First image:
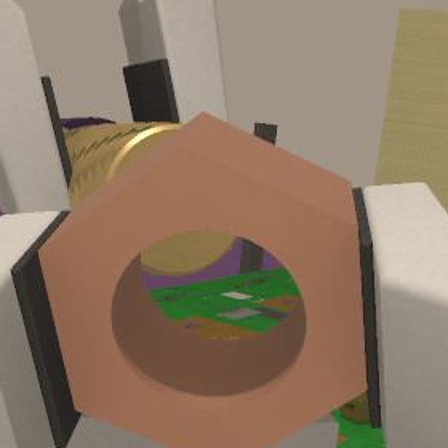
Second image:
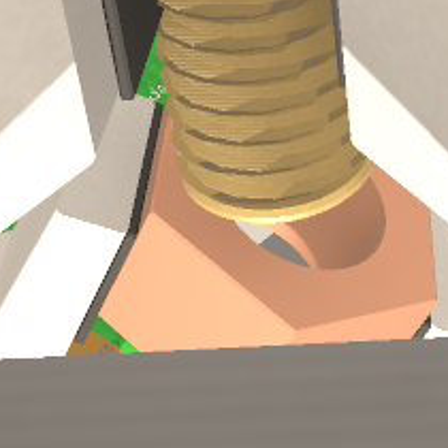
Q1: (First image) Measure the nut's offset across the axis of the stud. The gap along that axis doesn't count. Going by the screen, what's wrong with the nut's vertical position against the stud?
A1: It's low
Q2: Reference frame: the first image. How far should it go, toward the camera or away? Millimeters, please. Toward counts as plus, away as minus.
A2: +4 mm
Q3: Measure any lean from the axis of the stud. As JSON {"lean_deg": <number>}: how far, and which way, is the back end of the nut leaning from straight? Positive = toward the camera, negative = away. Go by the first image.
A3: {"lean_deg": 23.1}
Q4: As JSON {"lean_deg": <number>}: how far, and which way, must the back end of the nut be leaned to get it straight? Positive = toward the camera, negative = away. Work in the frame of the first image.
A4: {"lean_deg": -23.1}
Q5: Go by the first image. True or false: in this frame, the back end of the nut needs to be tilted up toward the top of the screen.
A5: True
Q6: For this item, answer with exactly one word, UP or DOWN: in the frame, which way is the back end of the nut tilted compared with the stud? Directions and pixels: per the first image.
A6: DOWN
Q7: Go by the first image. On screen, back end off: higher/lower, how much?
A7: Lower, 19.9°
